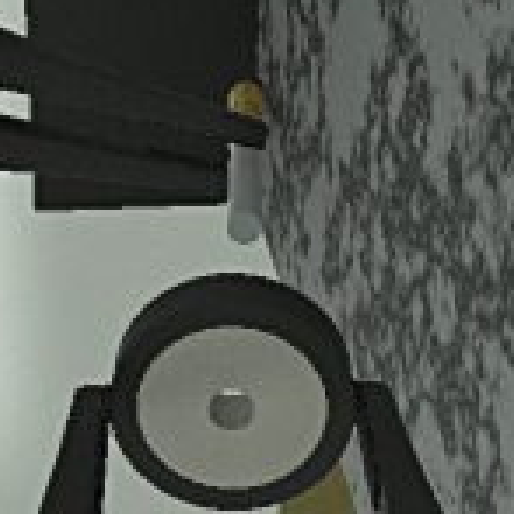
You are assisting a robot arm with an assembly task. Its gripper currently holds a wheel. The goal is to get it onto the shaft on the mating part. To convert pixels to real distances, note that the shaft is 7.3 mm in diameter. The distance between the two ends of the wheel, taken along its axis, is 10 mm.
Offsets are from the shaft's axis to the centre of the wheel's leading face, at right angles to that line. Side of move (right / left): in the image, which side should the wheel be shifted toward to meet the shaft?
Right
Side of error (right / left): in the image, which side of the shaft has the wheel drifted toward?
Left
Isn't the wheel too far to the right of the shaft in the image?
No
